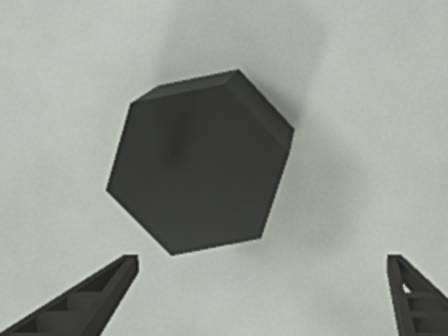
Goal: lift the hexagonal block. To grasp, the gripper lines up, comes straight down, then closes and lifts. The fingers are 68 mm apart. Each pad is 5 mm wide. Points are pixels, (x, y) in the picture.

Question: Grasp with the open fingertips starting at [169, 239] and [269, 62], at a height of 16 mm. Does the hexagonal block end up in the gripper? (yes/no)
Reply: yes
